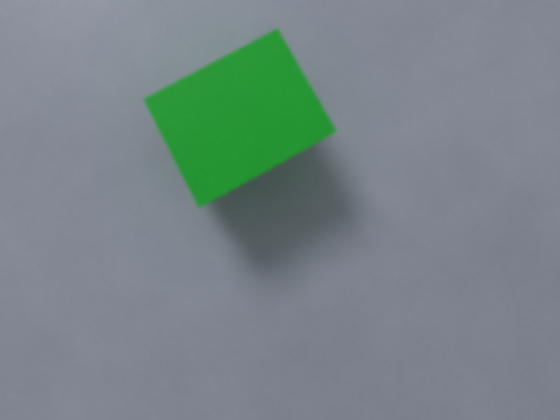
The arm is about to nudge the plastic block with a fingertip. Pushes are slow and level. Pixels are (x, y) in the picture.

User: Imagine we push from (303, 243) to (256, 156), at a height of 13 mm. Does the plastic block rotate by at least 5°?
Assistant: No
